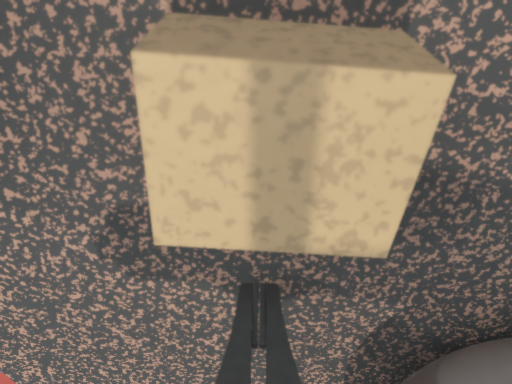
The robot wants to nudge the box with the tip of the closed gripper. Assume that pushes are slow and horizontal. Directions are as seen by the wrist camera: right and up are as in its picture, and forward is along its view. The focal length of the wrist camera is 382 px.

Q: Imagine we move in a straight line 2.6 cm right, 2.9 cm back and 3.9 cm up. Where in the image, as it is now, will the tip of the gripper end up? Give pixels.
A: [349, 177]

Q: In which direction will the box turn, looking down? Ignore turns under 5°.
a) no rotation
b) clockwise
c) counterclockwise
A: c
